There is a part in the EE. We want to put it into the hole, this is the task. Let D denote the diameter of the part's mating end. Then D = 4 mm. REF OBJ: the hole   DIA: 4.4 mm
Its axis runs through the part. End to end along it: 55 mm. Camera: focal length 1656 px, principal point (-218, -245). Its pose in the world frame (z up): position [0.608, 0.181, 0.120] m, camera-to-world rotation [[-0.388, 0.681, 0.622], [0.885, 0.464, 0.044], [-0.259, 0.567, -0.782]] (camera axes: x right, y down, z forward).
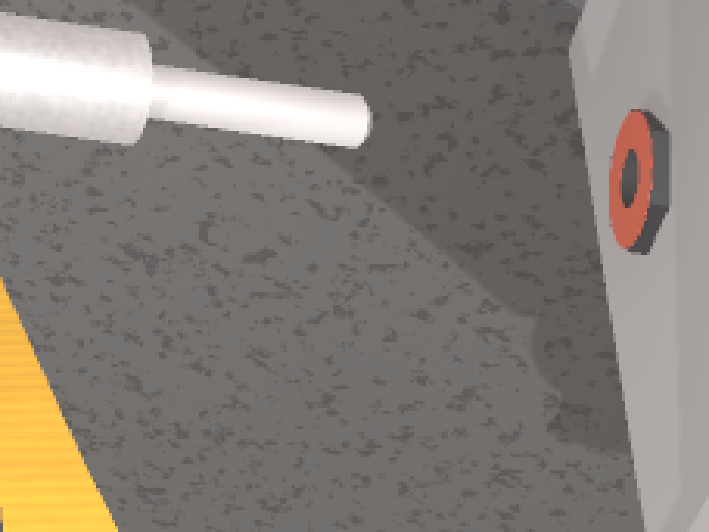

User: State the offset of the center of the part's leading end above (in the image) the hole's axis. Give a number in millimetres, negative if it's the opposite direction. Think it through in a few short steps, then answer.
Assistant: Leading end at (363, 122), hole at (630, 178)
Gap along the axis ≈ 18.6 mm
Pushed straight in, it lands at (626, 169)
Its miss has a component of 8.6 px toward the top of the picture
Scale that way ≈ 13.87 px/mm
Offset = 8.6 / 13.87 = 0.6 mm
So: 0.6

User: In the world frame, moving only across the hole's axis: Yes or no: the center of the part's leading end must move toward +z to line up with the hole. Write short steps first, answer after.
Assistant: Move toward the bottom of the picture ≈ 0.6 mm, along [0.63, 0.29, 0.72]
Move away from the viewer ≈ -1.0 mm, along [0.65, 0.30, -0.70]
z: 0.6 × 0.72 + -1.0 × -0.7 = 1.1 mm
So: yes

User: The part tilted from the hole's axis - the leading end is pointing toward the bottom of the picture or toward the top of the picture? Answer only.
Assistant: up

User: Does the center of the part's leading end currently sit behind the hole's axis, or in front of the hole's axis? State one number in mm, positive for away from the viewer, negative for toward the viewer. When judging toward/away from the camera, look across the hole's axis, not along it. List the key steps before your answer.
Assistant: Leading end at (363, 122), hole at (630, 178)
Gap along the axis ≈ 18.6 mm
Pushed straight in, it lands at (626, 169)
Its miss has a component of 4.1 px away from the viewer
Scale that way ≈ 4.16 px/mm
Offset = 4.1 / 4.16 = 1.0 mm
So: 1.0

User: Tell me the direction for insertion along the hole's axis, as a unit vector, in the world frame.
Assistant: [-0.42, 0.91, 0.00]

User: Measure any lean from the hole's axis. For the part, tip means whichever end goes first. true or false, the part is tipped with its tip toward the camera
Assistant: false

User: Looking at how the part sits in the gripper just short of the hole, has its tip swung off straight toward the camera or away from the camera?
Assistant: Its tip has swung 17° away from the camera.
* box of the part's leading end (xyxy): [355, 103, 371, 141]
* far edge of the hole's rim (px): (621, 177)
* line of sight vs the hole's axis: 74°
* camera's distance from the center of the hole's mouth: 13.9 cm
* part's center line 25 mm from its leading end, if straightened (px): (35, 63)
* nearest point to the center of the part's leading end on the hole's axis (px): (364, 131)
